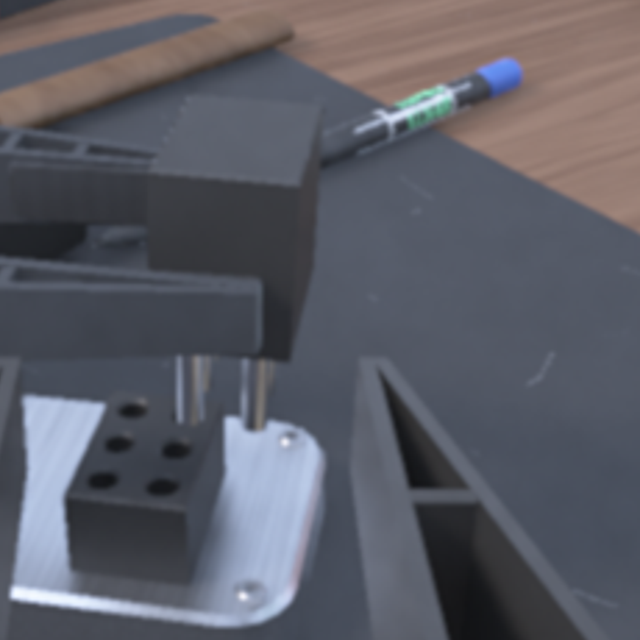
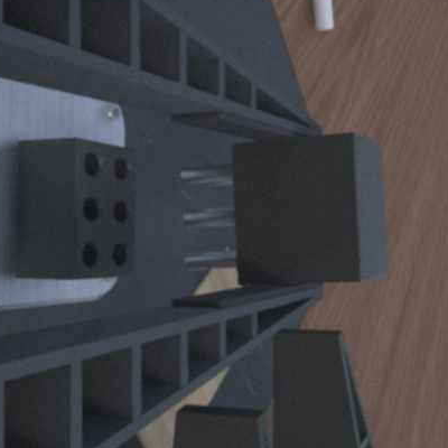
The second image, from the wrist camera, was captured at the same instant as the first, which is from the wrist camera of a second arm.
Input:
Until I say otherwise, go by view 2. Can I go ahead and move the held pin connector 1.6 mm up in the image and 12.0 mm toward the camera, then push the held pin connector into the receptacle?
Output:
Not yet. Swing the held pin connector's back end 2.7° down in the image and 2.2° toward the camera, pivoting on its tip. Then make that move, and push it straight in.
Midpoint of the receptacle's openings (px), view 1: (147, 445)
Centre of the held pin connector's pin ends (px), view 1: (232, 388)
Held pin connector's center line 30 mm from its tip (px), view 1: (239, 173)
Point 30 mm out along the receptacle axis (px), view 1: (136, 249)
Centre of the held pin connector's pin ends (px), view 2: (198, 218)
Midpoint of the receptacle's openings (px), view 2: (108, 210)
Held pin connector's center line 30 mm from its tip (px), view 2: (346, 209)
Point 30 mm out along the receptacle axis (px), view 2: (256, 208)
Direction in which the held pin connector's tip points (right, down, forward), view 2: [-0.95, 0.06, 0.30]
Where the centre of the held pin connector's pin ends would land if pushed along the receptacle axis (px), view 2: (148, 218)
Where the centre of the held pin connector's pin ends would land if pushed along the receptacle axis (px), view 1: (233, 459)
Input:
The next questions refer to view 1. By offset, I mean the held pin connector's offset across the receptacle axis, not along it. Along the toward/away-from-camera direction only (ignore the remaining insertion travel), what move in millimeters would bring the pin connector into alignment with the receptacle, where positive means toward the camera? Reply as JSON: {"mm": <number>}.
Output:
{"mm": -3.9}
